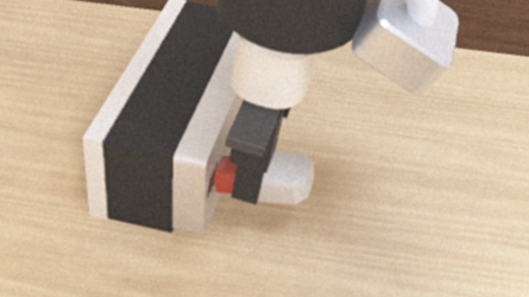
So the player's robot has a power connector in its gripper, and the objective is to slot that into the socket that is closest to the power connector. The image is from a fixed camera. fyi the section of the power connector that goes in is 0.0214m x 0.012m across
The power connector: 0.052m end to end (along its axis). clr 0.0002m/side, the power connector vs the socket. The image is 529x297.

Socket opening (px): (212, 179)
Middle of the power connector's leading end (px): (219, 171)
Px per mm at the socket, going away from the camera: 0.3
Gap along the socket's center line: 0.24 cm
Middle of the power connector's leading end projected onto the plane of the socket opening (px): (215, 171)
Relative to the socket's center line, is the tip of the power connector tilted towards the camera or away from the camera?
Away
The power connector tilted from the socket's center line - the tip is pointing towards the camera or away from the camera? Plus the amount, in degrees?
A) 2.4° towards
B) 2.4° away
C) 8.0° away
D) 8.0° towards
C
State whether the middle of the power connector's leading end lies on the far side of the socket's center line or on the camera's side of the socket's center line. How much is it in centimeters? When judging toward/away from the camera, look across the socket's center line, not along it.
Unclear from this view: probably between 0.30 cm to the camera's side and 1.30 cm to the far side. A closer look or another angle would help.
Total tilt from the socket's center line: 10.4°
